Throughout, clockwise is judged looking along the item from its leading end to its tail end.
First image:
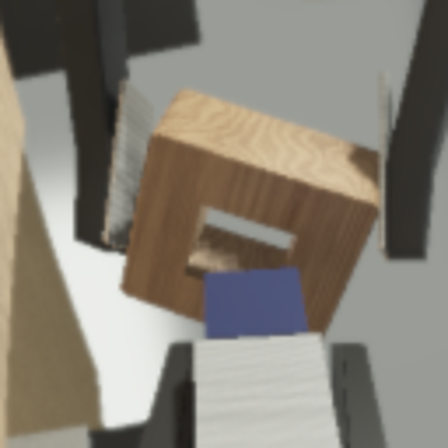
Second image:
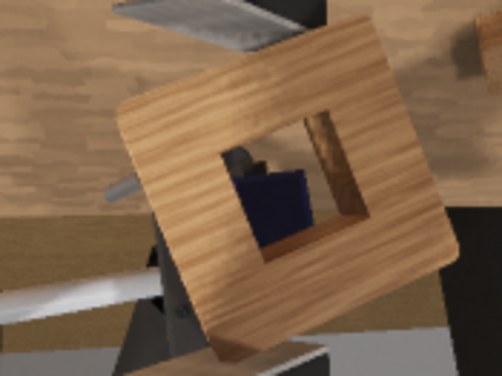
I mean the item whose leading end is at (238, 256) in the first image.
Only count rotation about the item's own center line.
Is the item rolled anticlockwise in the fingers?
No

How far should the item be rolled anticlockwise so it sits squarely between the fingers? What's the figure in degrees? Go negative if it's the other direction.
22
